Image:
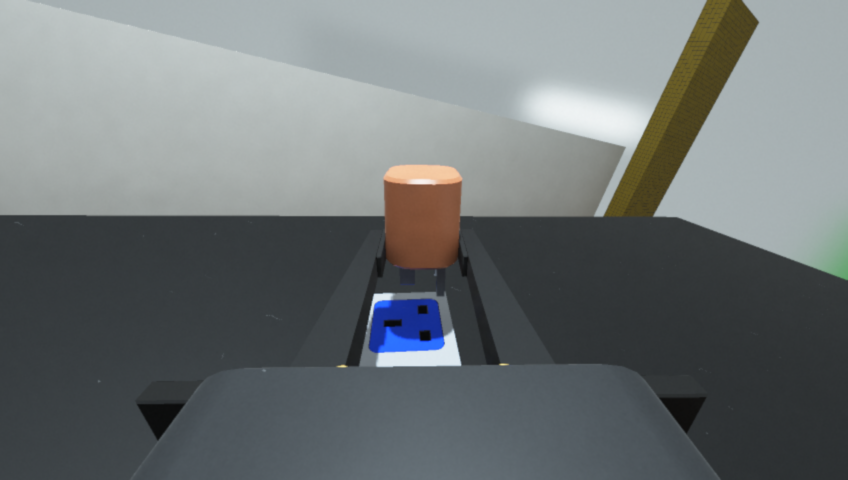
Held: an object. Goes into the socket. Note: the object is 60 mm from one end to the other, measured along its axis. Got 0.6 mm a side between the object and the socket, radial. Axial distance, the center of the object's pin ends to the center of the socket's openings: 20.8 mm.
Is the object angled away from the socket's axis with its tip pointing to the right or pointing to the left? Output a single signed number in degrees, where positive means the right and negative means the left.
-1.1
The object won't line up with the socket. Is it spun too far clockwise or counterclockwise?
It's spun 2.9° too far clockwise.
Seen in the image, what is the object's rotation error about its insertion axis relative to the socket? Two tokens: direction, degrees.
clockwise 2.9
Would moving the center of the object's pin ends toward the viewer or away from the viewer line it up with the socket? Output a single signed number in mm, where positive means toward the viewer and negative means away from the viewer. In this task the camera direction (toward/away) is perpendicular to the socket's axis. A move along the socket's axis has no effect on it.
6.9
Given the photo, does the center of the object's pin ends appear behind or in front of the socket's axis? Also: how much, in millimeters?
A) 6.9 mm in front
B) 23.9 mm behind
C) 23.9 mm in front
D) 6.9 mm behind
D
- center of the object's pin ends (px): [421, 283]
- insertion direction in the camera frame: [0.00, 0.91, 0.42]
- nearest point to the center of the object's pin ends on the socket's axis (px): [405, 290]
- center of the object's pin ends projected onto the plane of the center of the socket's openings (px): [421, 314]
